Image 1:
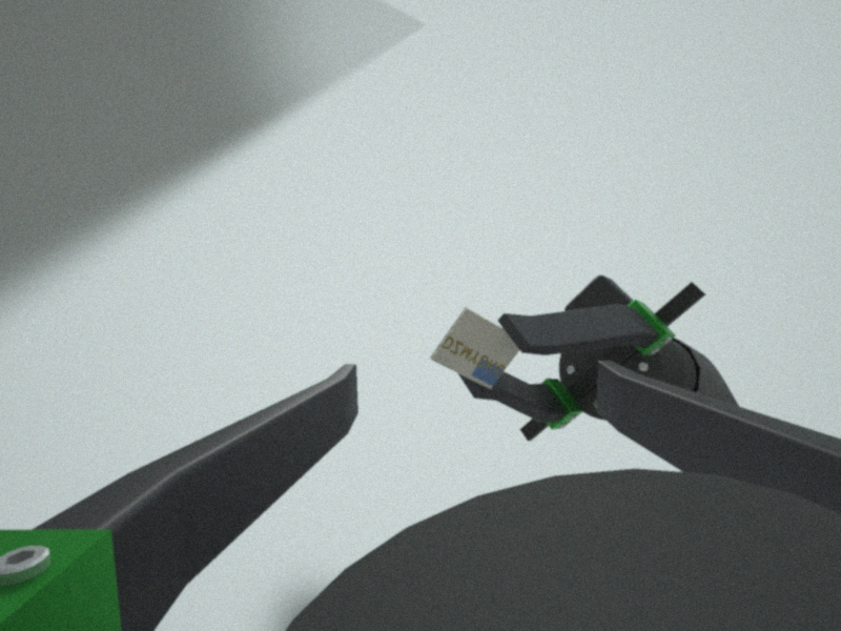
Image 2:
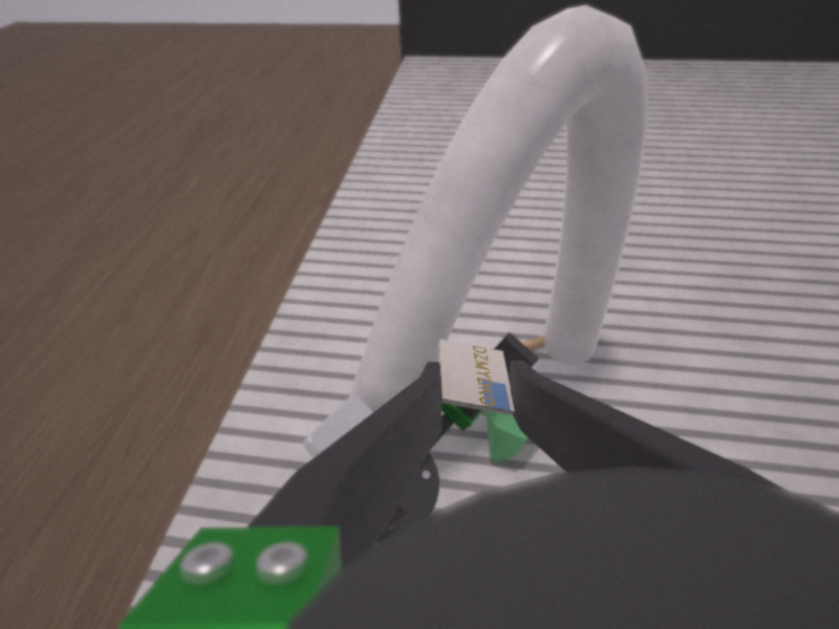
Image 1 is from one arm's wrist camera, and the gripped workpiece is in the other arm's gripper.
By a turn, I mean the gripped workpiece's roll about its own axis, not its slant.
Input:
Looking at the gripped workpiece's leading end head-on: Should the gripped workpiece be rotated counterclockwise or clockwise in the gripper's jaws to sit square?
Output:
clockwise
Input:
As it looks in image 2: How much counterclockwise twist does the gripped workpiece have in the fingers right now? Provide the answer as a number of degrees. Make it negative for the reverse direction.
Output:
-14
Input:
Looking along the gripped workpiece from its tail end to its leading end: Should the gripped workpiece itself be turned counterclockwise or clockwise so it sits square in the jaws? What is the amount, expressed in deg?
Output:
counterclockwise, 14°
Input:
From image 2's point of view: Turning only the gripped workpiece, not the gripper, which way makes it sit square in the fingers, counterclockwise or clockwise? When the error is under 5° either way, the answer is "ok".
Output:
counterclockwise
